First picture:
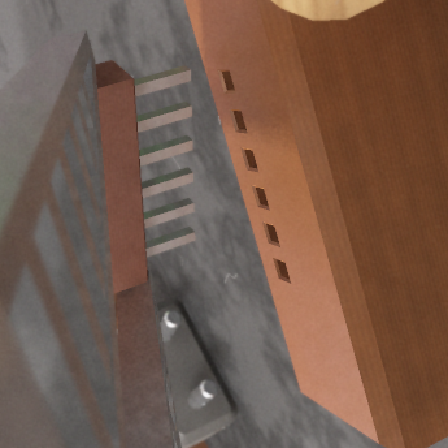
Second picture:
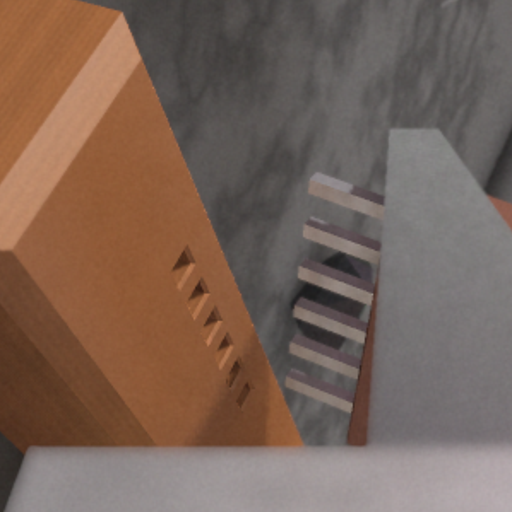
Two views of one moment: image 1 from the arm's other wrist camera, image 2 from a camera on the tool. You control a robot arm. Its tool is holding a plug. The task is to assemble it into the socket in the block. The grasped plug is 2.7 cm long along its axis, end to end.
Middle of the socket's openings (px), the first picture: [255, 178]
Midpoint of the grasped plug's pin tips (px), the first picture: [190, 158]
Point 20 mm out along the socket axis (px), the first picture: [111, 239]
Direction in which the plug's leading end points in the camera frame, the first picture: [0.92, -0.29, 0.25]
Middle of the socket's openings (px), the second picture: [218, 338]
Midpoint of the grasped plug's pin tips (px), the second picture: [299, 287]
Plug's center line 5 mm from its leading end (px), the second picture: [344, 304]
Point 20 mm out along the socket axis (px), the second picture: [410, 405]
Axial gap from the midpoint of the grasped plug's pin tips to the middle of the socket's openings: 3.6 mm
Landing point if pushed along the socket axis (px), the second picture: [267, 277]
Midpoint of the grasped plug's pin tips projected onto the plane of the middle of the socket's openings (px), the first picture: [213, 149]
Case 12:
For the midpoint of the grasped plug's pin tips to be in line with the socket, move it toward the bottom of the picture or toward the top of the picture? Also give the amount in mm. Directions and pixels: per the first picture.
5.6 mm down
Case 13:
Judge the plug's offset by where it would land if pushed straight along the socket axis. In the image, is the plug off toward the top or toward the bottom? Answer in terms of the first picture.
Top
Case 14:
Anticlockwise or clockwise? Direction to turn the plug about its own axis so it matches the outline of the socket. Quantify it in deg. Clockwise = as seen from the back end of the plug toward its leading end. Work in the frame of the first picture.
23.8° anticlockwise
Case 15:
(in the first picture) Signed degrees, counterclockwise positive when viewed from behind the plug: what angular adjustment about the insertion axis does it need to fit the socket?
+23.8
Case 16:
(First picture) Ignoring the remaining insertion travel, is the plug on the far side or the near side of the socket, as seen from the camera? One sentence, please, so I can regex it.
It is on the far side.
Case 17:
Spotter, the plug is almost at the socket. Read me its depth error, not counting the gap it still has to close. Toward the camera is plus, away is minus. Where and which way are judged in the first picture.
-8.3 mm
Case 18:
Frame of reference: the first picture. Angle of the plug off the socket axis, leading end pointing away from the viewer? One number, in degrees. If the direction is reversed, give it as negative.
2.1
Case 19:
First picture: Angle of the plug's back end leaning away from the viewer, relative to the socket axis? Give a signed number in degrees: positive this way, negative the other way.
-2.1
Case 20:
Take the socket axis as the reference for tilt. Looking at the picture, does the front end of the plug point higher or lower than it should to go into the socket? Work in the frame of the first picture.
lower
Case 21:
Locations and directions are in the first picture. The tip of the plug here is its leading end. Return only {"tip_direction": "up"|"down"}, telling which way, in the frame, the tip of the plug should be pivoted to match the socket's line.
{"tip_direction": "up"}
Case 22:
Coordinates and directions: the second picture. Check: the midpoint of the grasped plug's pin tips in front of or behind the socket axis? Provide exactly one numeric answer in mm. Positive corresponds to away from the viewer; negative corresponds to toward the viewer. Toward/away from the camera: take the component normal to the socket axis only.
6.8
